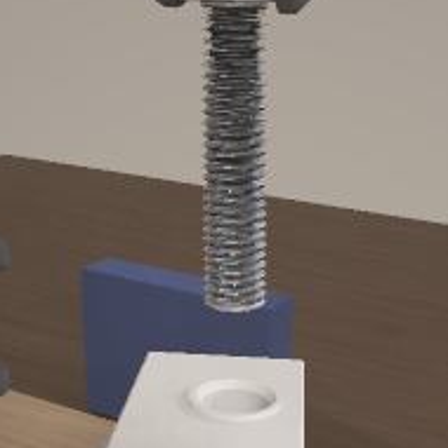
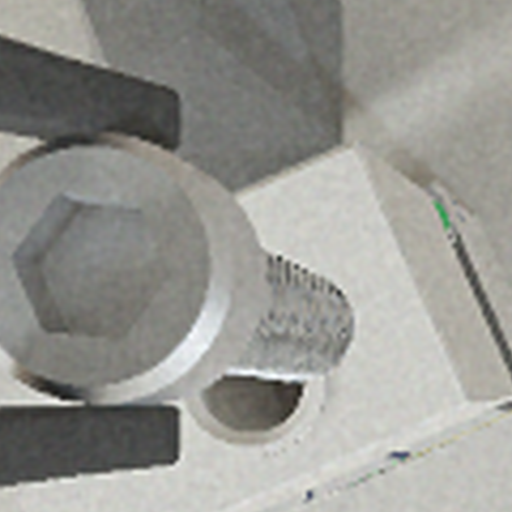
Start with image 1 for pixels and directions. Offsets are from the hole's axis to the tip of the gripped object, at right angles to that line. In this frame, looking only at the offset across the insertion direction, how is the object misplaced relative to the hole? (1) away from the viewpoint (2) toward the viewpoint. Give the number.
1
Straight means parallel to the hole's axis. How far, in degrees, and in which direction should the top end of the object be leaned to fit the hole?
2° to the right
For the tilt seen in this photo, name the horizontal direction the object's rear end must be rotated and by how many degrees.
Right, 2°
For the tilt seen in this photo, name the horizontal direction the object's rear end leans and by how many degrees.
Left, 2°
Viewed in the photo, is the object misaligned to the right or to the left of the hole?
Left
